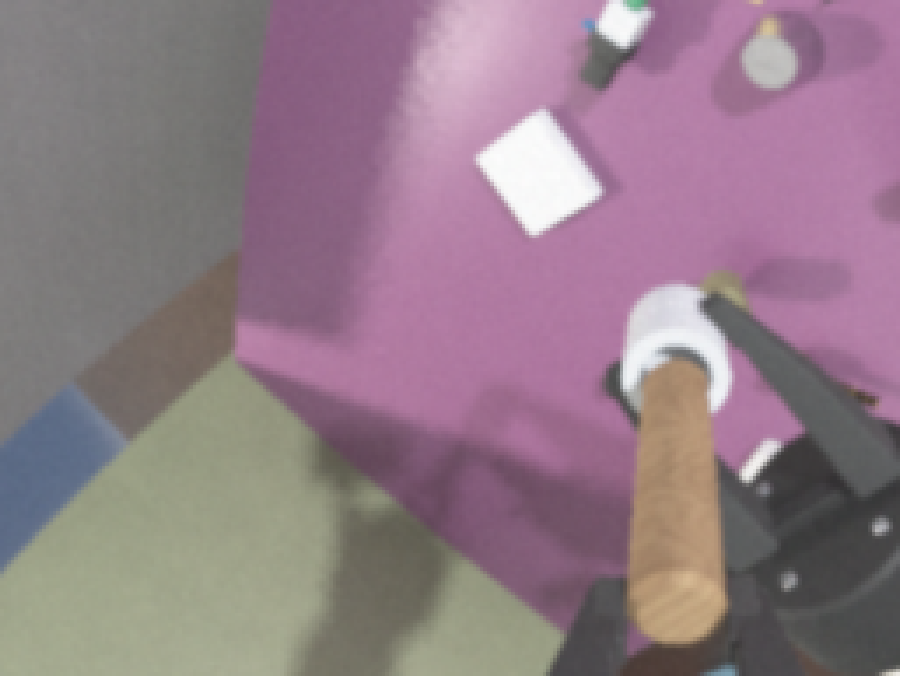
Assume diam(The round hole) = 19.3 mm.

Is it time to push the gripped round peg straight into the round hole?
Yes. It's lined up and straight, so slide it straight in.
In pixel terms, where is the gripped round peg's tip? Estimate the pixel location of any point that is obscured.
(676, 385)
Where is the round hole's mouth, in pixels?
(676, 378)
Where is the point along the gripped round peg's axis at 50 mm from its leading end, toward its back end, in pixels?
(676, 499)
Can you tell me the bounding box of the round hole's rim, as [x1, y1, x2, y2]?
[638, 344, 713, 411]
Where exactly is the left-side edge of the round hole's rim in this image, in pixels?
(638, 379)
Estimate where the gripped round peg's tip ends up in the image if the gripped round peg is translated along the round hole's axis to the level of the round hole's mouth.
(676, 378)
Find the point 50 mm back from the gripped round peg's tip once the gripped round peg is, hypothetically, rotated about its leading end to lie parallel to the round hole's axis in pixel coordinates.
(676, 499)
